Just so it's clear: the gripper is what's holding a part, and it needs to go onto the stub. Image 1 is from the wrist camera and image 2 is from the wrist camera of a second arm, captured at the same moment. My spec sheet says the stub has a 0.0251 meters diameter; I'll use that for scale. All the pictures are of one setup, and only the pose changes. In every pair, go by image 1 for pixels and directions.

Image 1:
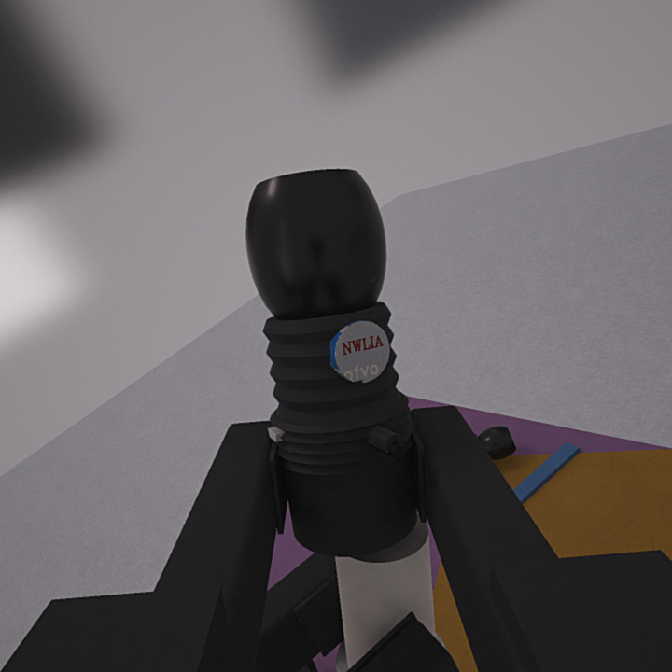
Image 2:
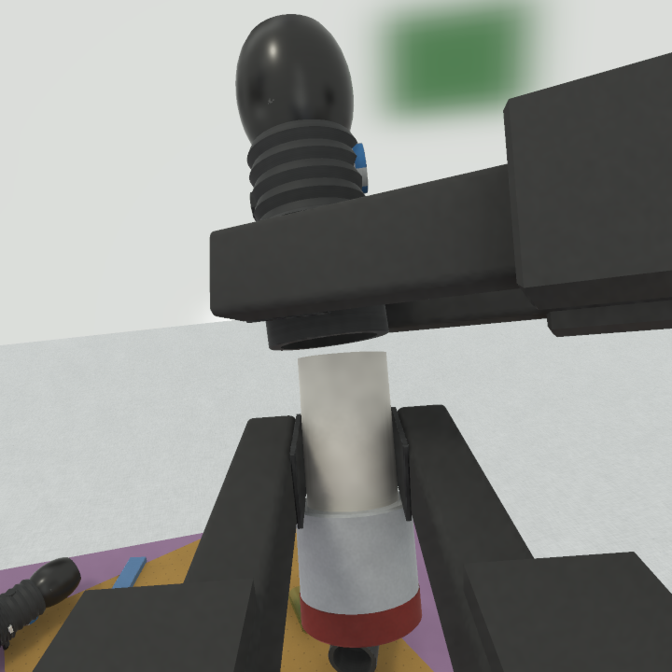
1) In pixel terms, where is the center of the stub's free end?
(380, 531)

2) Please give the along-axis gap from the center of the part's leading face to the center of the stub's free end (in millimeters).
3.8

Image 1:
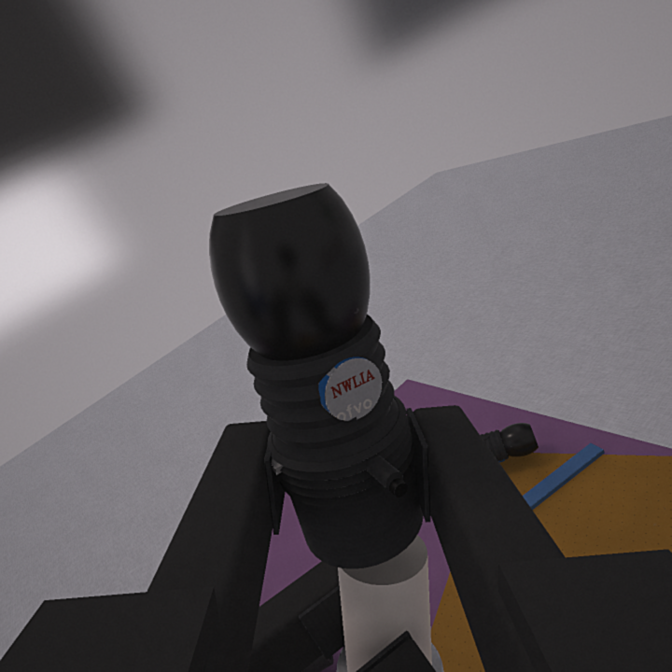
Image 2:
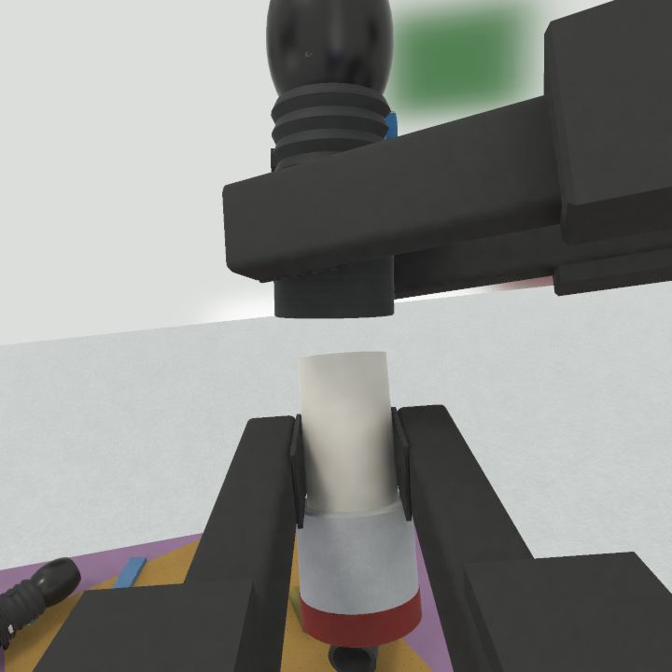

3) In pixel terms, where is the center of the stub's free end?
(381, 551)

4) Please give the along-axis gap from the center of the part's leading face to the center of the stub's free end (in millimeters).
11.1

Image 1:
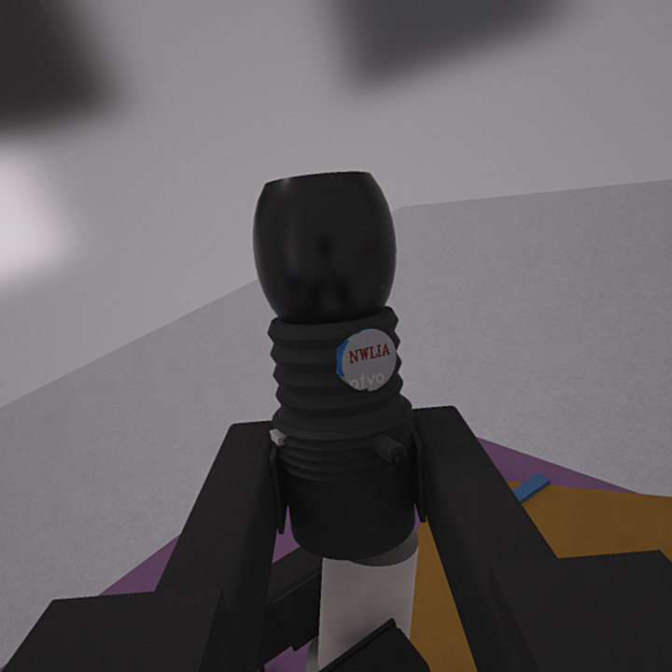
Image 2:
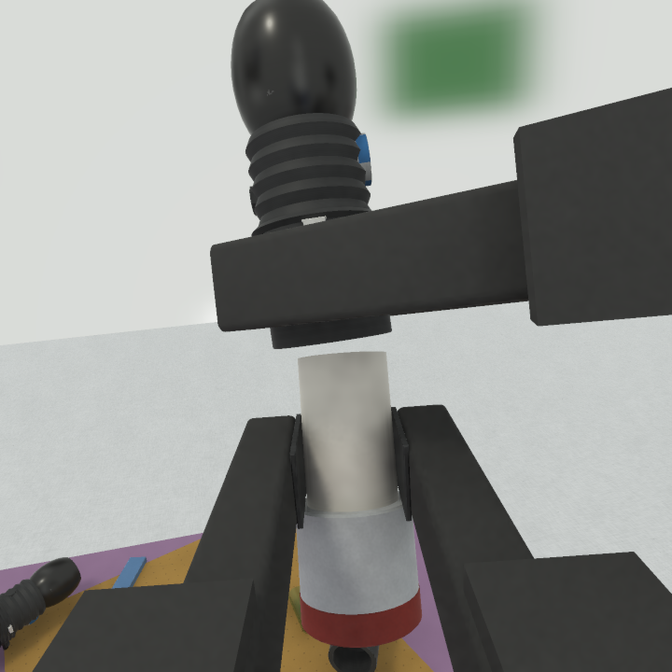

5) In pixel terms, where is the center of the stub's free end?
(371, 535)

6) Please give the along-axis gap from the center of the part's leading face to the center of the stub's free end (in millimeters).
4.2

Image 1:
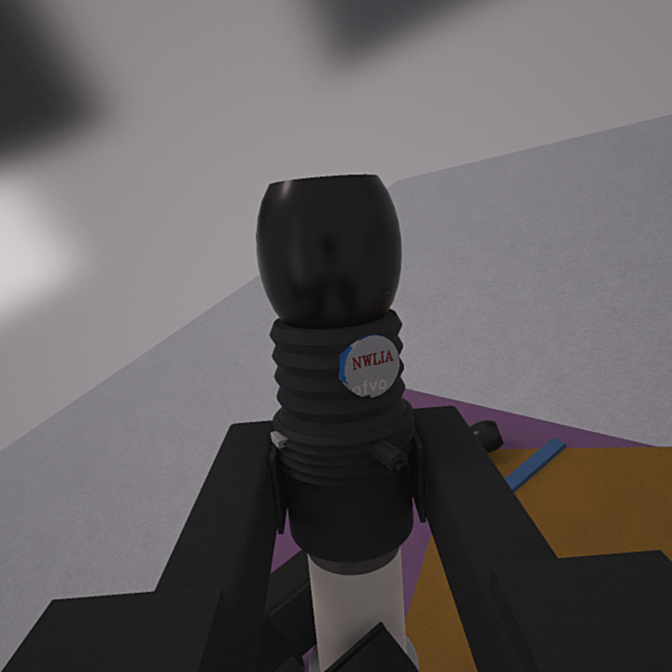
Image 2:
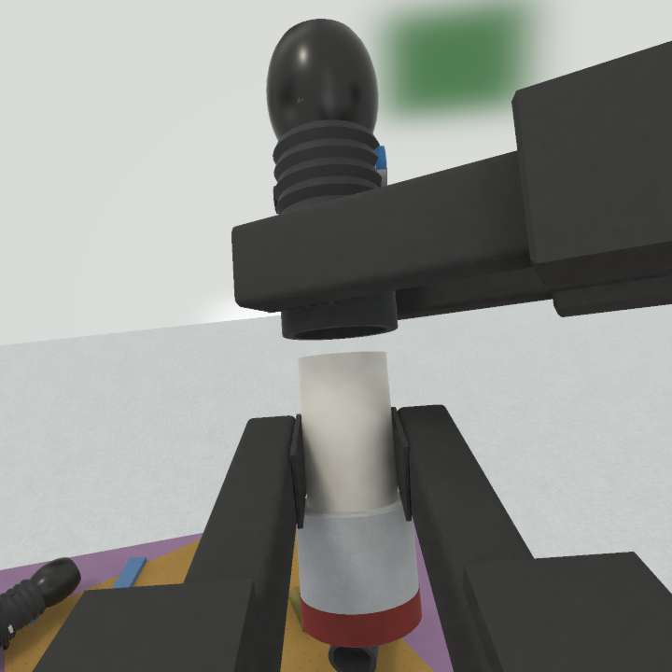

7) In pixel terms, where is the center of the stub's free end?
(353, 542)

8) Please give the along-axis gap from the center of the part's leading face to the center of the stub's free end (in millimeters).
6.5

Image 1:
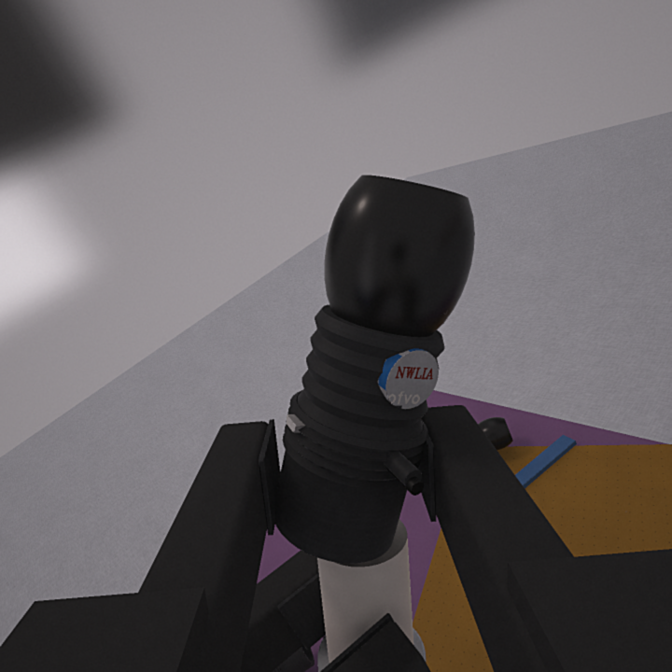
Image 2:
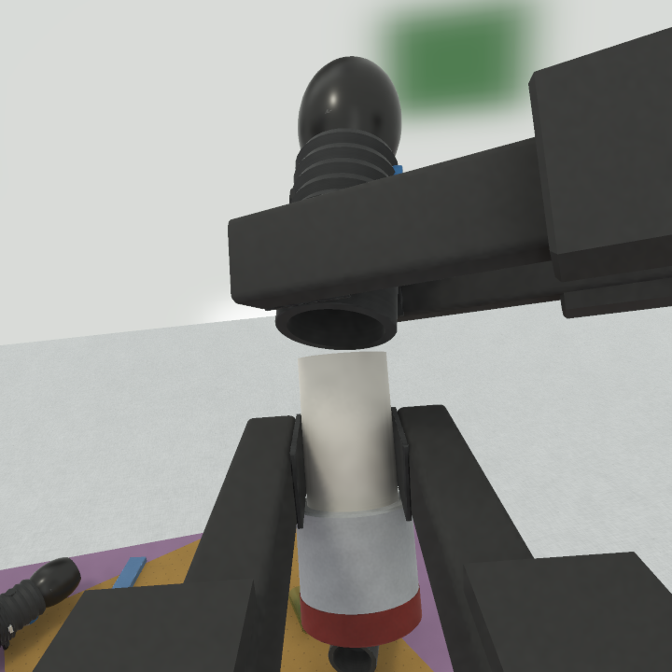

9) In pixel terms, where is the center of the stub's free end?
(361, 534)

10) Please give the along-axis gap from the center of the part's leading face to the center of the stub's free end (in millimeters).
6.7
